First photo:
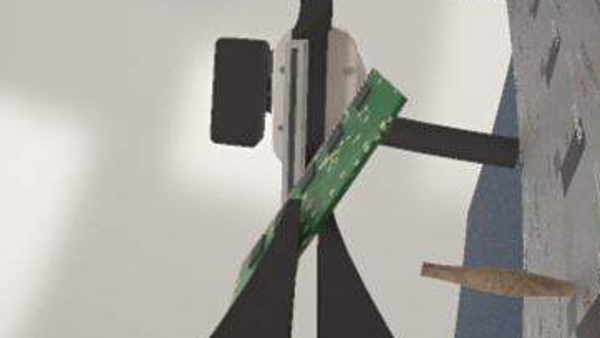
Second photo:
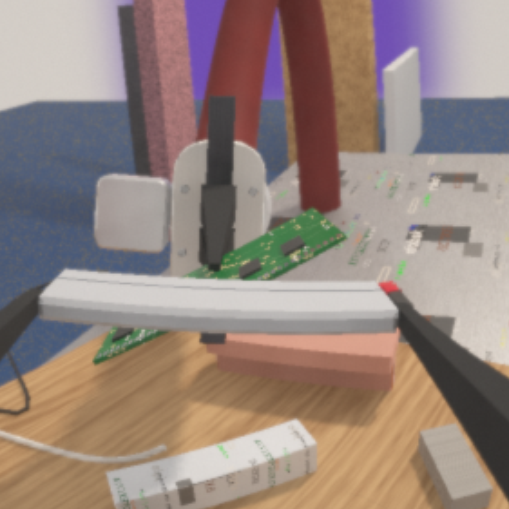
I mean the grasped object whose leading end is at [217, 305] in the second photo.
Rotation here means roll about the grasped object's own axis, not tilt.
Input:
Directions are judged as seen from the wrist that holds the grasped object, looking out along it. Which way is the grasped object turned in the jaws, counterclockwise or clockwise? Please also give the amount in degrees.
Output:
Clockwise, 30°
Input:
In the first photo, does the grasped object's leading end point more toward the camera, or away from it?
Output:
Away
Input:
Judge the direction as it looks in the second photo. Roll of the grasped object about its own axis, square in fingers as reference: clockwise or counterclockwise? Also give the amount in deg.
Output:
Counterclockwise, 30°
